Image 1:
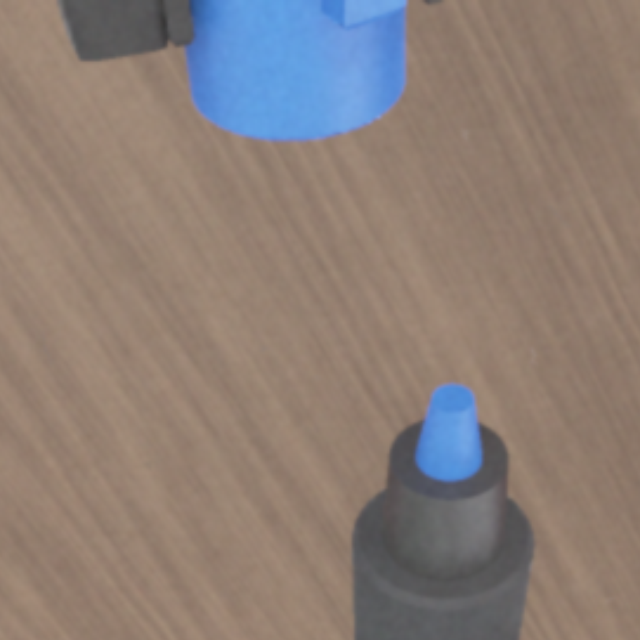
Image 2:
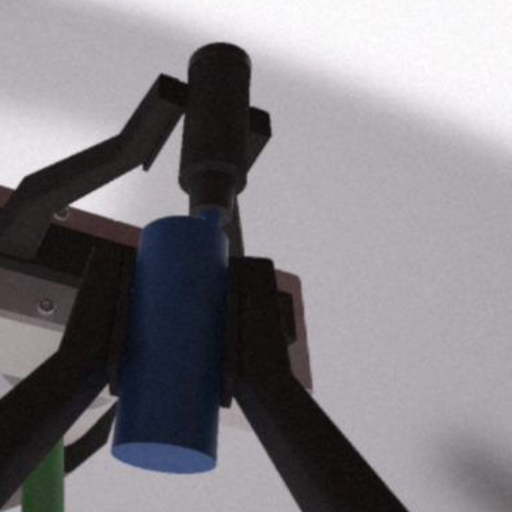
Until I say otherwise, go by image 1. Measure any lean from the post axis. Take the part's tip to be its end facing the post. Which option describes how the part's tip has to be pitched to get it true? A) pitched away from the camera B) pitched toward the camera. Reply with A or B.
A
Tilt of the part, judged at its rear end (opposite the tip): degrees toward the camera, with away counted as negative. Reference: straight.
-2°
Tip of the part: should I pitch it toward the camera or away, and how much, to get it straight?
Away, 2°
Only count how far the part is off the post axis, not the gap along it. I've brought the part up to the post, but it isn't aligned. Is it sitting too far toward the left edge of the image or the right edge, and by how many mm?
The left edge, 10.7 mm
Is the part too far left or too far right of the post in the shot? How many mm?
Left, 10.7 mm
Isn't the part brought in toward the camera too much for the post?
No
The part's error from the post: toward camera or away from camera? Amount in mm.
Away from camera, 17.1 mm.
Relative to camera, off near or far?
Far
